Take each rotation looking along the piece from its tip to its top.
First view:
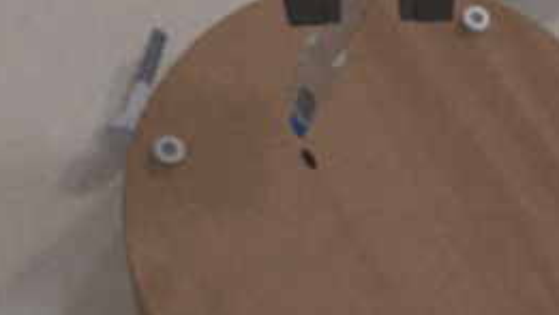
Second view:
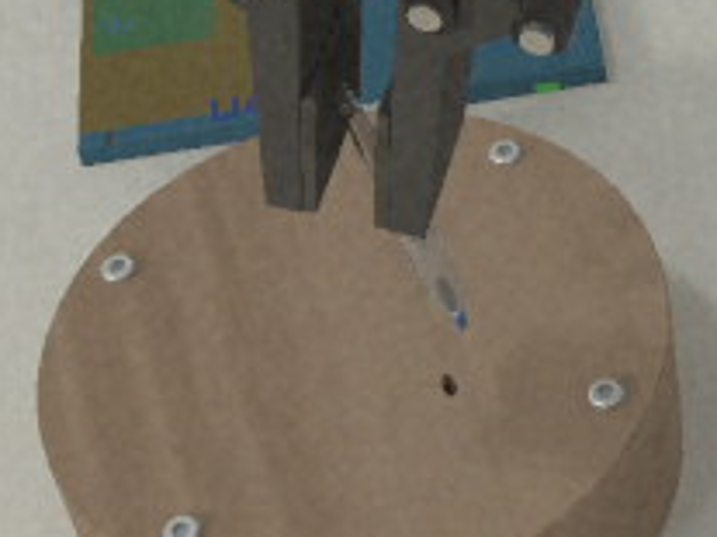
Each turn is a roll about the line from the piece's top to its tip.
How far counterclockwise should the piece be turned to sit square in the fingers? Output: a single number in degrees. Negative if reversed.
29
